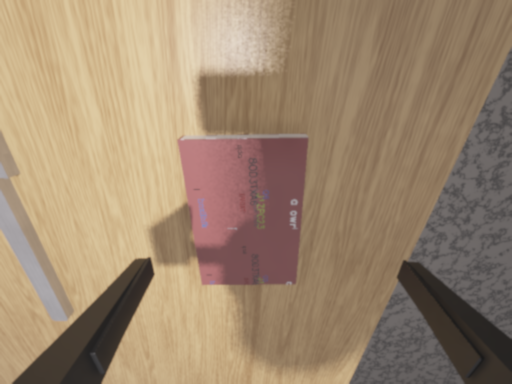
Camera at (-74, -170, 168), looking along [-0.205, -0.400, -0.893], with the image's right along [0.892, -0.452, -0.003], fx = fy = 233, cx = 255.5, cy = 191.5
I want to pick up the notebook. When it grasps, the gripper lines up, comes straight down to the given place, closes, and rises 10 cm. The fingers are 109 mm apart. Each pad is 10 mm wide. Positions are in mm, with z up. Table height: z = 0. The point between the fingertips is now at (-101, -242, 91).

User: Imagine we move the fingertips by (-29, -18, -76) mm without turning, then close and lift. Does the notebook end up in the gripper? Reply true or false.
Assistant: false

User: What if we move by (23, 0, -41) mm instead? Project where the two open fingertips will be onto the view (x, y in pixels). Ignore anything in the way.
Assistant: (212, 200) and (400, 203)

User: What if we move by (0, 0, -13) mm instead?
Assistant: (164, 245) and (384, 248)

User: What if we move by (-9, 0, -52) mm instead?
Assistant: (173, 211) and (341, 214)

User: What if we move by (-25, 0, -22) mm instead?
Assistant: (131, 252) and (330, 254)
